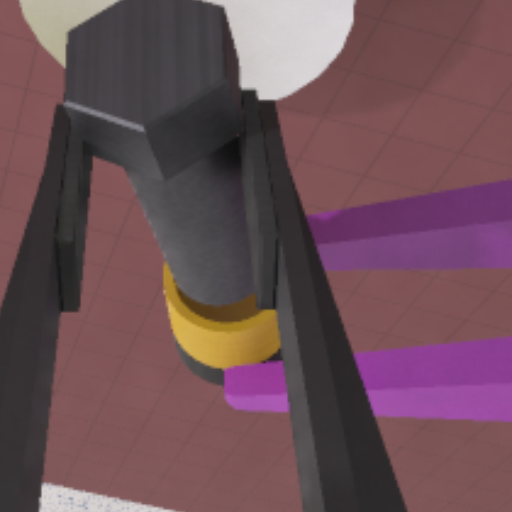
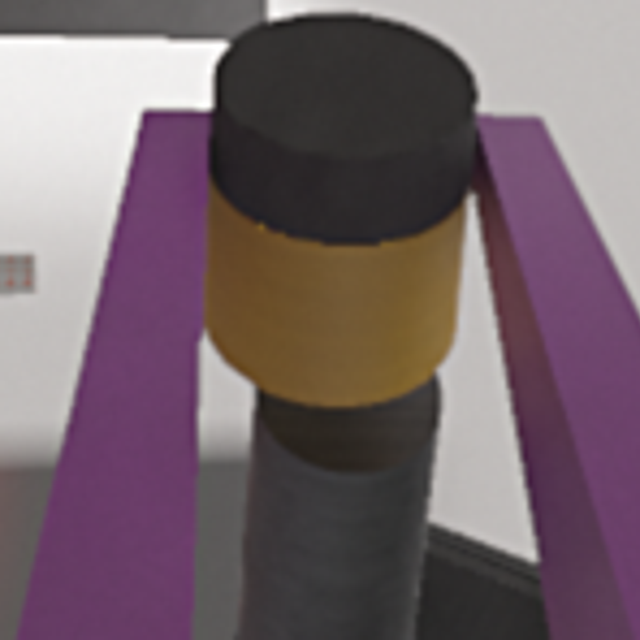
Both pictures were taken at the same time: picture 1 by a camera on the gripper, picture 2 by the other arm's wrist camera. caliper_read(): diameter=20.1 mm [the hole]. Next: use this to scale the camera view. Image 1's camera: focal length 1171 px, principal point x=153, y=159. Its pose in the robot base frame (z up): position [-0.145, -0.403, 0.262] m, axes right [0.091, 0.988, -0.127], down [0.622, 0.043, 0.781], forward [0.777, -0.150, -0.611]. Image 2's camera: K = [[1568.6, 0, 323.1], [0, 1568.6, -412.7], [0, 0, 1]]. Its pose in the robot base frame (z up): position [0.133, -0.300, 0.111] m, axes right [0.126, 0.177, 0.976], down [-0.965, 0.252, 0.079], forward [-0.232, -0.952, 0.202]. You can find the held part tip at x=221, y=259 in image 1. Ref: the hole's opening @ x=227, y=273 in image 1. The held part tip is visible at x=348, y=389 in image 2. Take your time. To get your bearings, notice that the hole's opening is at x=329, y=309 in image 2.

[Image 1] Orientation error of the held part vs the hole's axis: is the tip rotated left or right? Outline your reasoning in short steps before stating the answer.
Tip at x=221, y=259
50 mm back along its center line: x=156, y=86
If it were straight, that would be at x=203, y=82
The difference has a component of 46.8 px left
At about 7.12 px/mm, that's 46.8 / 7.12 = 6.6 mm
Its rear end leans asin(6.6 / 50) = 8° that way, so its tip points right
Answer: Right

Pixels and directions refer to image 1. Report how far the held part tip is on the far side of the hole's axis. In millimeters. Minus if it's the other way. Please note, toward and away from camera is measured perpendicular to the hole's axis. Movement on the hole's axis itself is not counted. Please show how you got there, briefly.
Image 1: tip at x=221, y=259, hole at x=227, y=273
Image 2: tip at x=348, y=389, hole at x=329, y=309
Let g be the gap along the axis, d the offset away from image 1's camera, and s the offset to the right in image 1
s ≈ -0.8 mm
In image 1 it looks 2.5 mm out along the axis: 0.49 g + 0.87 d = 2.5
In image 2 it looks 6.7 mm out along the axis: 0.78 g + 0.03 d + 0.63 s = 6.7
Solving: g = 9.3 mm, d = -2.4 mm
Answer: -2.4

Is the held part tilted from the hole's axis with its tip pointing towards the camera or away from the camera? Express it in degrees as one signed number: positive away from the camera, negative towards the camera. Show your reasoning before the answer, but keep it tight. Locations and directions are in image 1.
Tip at x=221, y=259
50 mm back along its center line: x=156, y=86
If it were straight, that would be at x=203, y=82
The difference has a component of 2.8 px away from the camera
At about 5.59 px/mm, that's 2.8 / 5.59 = 0.5 mm
Its rear end leans asin(0.5 / 50) = 1° that way, so its tip points towards the camera
Answer: -1
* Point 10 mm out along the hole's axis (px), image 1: x=224, y=245
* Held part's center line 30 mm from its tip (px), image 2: x=326, y=607
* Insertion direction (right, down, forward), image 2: [0.06, -0.97, -0.25]
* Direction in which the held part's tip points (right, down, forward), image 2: [0.07, -0.93, -0.37]
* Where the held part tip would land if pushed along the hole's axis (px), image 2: x=354, y=304
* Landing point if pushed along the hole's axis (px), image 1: x=224, y=285

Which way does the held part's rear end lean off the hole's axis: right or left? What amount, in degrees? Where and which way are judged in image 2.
Left, 1°
